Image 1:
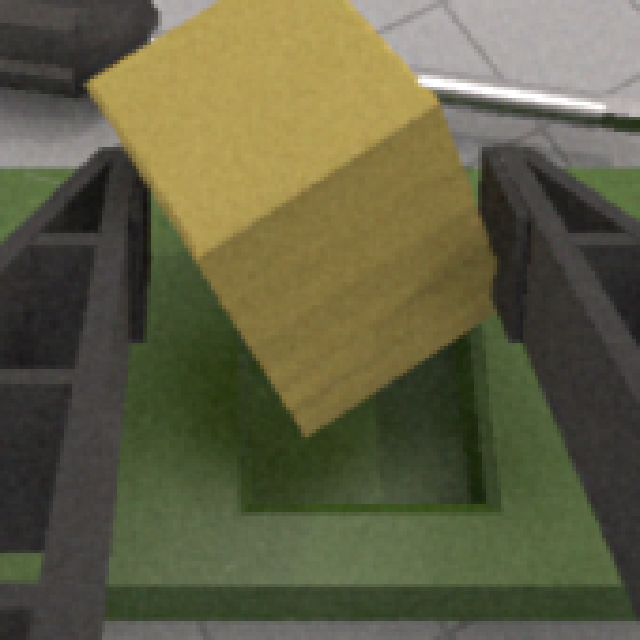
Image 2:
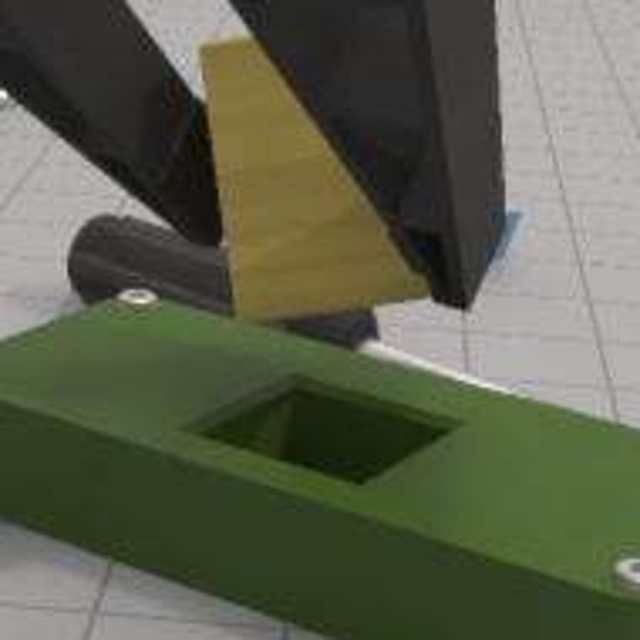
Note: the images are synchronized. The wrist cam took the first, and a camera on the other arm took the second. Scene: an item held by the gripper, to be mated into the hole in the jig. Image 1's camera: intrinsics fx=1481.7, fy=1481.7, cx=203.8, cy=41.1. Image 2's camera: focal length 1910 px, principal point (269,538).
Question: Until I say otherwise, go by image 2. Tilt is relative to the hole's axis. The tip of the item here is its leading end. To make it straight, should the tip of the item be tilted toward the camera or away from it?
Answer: The tip should be tilted 17° away from the camera.
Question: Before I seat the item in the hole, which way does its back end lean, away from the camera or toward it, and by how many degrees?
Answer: Away from the camera, by 17 degrees.
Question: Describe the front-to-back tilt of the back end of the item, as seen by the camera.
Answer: Leaning away from the camera
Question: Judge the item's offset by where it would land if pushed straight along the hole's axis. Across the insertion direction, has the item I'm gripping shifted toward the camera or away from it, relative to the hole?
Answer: It has shifted away from the camera.
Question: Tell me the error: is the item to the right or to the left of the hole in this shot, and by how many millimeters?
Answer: To the right, 1 millimeter
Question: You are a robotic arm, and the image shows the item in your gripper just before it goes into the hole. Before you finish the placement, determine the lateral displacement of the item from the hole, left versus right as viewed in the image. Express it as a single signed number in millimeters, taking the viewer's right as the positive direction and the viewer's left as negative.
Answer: +1 mm
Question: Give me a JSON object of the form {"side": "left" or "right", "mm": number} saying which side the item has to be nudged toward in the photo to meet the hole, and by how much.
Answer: {"side": "left", "mm": 1}
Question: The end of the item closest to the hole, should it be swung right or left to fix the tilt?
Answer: It should be swung left.
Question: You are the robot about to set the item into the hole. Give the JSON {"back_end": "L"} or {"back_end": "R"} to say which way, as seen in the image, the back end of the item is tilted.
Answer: {"back_end": "L"}
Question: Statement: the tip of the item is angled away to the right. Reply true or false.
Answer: true
